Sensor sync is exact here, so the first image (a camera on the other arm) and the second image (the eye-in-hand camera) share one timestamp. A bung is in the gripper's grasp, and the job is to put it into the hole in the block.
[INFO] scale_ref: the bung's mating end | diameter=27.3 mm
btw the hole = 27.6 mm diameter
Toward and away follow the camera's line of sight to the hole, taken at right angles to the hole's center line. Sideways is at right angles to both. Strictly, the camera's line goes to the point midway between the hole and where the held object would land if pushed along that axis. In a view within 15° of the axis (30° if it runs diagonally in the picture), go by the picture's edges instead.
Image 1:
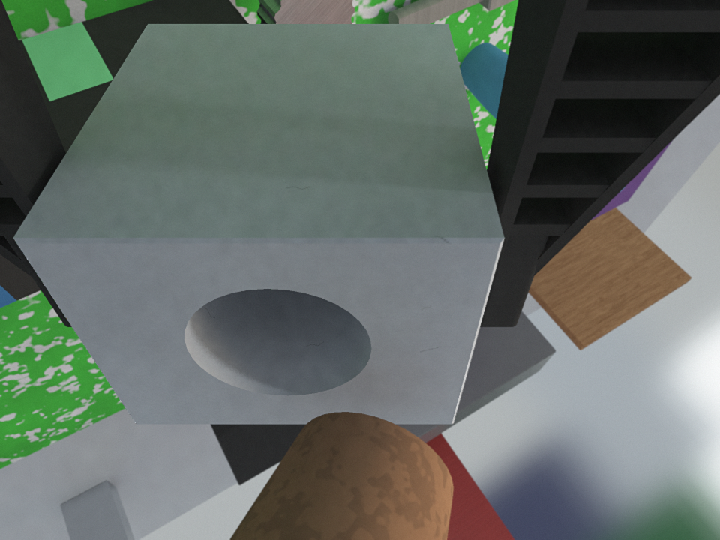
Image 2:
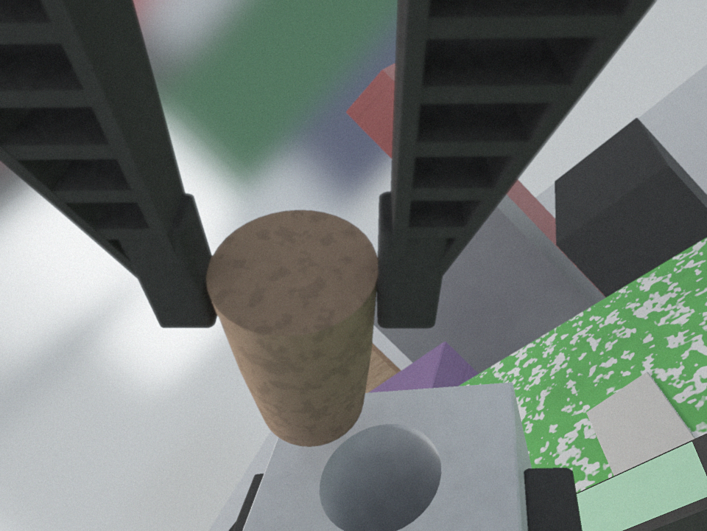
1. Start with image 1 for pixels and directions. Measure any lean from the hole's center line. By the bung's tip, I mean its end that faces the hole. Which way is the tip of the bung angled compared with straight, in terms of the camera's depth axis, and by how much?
Away from the camera, 11.1°

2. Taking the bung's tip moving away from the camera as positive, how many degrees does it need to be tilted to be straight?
-11.1°

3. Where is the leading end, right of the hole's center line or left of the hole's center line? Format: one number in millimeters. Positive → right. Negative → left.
14.6

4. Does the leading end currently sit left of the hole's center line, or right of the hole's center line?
Right
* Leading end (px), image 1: [372, 470]
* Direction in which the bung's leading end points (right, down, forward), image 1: [0.33, -0.54, 0.78]
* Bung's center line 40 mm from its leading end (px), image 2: [295, 281]
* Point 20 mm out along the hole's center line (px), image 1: [262, 483]
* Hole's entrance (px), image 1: [279, 348]
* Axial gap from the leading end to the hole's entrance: 13.9 mm
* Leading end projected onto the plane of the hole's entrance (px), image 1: [371, 386]
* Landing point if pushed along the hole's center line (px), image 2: [332, 436]
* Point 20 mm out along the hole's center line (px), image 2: [350, 412]

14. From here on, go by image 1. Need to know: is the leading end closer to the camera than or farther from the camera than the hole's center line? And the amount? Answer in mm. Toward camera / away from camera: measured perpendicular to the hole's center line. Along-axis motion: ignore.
Farther, 9.9 mm

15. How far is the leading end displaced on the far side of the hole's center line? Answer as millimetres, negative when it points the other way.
9.9
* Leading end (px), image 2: [312, 396]
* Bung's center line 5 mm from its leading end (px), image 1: [361, 499]

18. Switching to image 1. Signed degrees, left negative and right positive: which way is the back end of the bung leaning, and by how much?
-20.0°

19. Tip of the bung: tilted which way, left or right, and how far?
20.0° to the right
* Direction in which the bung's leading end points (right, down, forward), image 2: [0.02, 0.68, 0.73]
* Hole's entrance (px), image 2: [378, 474]

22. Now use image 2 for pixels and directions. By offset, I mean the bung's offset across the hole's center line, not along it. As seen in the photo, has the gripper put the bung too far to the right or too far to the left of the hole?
It has put it too far to the left.
